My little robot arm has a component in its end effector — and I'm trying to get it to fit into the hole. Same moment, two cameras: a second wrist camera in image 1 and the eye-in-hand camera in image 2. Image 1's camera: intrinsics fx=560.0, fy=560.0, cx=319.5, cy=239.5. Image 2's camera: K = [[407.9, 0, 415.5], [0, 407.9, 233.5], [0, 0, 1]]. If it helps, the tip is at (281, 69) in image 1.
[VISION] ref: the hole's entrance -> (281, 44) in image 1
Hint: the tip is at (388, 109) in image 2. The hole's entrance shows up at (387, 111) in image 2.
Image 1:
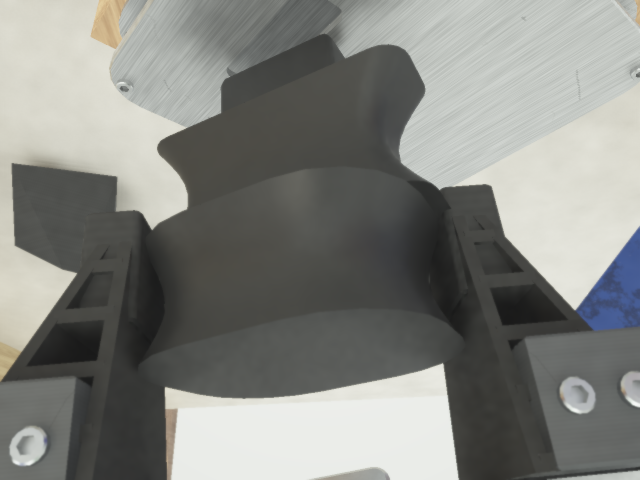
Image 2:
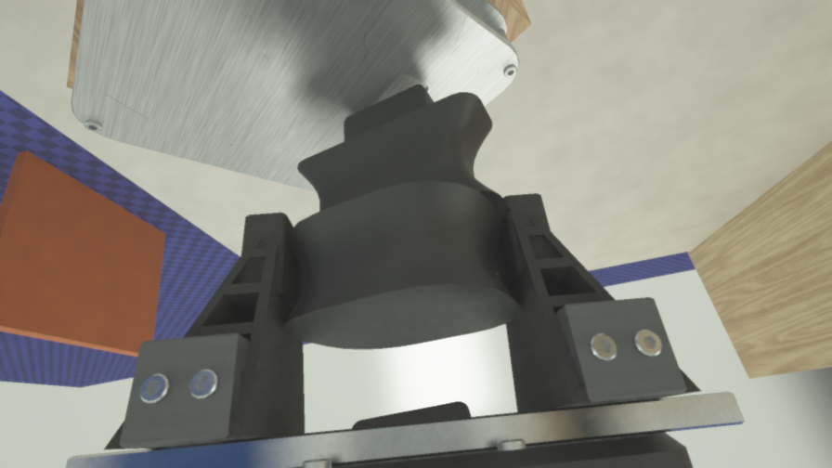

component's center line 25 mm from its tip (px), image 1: (289, 162)
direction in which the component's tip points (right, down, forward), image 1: [-0.09, -0.89, 0.45]
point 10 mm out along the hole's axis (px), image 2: (391, 136)
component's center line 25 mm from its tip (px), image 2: (393, 177)
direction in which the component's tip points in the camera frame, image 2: [-0.09, -0.89, 0.45]
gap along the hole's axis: 0.31 cm
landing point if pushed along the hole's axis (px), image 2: (386, 102)
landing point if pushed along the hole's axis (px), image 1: (281, 59)

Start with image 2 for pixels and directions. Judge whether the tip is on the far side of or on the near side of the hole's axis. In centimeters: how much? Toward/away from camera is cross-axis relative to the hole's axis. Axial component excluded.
0.42 cm to the near side

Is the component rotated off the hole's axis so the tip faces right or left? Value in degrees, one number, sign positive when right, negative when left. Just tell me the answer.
4

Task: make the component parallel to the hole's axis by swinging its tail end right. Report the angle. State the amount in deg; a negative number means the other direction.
4

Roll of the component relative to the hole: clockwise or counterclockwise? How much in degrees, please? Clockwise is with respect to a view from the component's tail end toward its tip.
23° clockwise

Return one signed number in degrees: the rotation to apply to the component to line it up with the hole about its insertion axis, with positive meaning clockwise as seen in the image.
-23

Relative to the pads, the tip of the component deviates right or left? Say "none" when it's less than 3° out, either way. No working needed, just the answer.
none

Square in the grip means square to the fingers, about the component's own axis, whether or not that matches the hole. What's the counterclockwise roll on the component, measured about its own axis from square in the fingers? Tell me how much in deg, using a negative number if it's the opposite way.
27

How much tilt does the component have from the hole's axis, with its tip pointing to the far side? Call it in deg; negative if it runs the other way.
1

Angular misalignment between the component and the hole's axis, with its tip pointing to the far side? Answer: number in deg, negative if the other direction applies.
1

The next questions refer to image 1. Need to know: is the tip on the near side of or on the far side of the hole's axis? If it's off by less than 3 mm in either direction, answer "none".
far side

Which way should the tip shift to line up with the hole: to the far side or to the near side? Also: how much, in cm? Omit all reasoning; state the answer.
0.42 cm to the near side
